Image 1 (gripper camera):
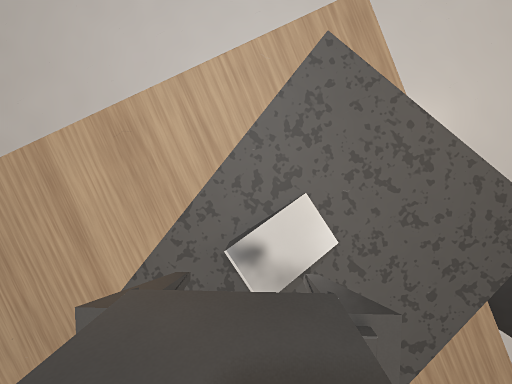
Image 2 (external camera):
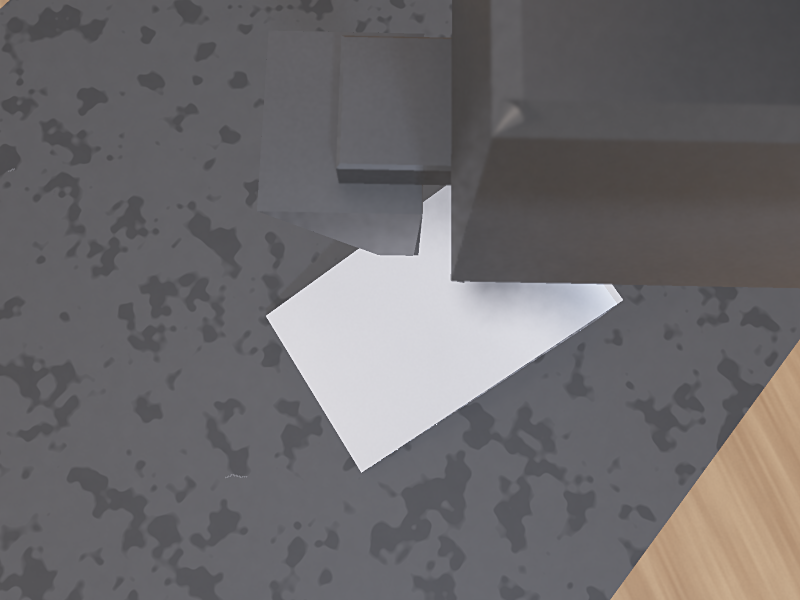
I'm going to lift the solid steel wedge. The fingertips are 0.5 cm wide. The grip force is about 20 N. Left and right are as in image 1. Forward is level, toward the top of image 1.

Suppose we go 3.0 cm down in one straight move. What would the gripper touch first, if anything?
Nothing
